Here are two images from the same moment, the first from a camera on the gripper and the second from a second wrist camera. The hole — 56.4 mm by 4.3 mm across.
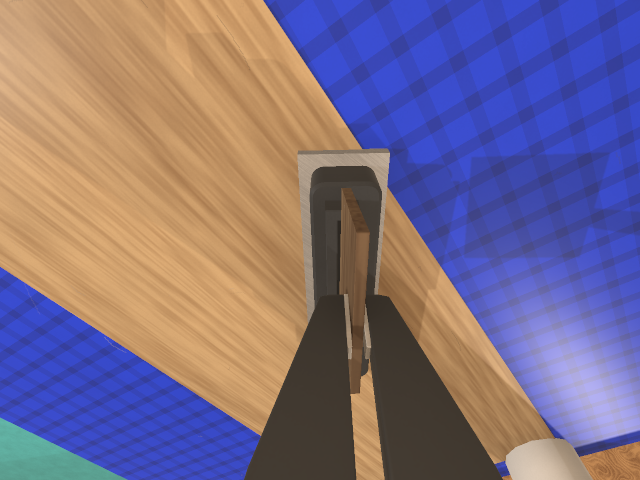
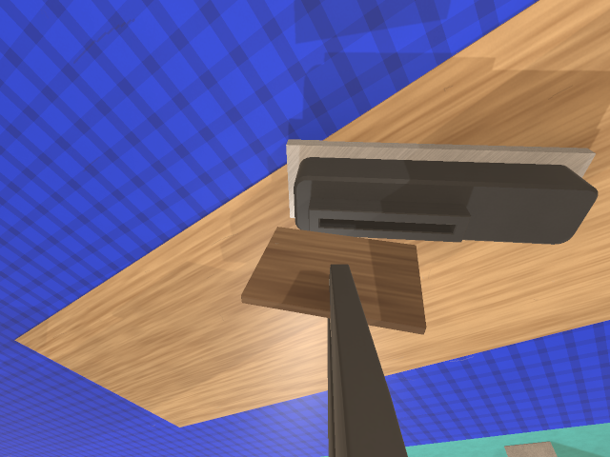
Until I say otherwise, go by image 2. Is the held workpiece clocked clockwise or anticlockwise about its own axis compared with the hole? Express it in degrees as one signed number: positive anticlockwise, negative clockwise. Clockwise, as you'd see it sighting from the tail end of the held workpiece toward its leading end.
-1.1
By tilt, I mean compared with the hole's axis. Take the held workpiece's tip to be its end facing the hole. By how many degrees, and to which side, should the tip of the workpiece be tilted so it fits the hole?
5.9° to the left
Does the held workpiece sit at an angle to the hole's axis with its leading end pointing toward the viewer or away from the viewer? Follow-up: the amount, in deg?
3.5° away
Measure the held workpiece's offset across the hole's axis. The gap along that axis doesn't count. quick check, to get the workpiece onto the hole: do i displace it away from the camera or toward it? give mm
away from the camera, 3.2 mm
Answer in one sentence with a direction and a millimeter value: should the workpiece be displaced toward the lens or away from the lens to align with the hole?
It should be displaced 3.2 mm away from the lens.
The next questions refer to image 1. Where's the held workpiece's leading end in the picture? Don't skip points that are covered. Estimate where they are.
(344, 257)
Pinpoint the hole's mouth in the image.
(342, 277)
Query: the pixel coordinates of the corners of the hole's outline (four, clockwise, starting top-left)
(337, 221), (348, 221), (345, 323), (337, 323)
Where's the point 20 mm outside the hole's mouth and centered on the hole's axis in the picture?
(344, 308)
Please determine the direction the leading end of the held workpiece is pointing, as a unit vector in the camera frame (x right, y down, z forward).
[-0.04, -0.43, 0.90]
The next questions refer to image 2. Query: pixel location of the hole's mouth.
(385, 226)
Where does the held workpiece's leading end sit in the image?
(343, 238)
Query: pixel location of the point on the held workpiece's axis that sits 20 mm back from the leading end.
(337, 271)
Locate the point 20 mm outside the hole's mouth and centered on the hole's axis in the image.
(391, 257)
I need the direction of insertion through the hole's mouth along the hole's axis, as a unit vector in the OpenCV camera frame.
[0.09, -0.60, 0.80]
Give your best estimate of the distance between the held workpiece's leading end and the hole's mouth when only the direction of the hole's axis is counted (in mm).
10.2
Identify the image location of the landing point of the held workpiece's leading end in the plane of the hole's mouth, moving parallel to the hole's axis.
(344, 223)
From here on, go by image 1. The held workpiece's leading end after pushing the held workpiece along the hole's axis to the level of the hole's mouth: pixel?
(343, 243)
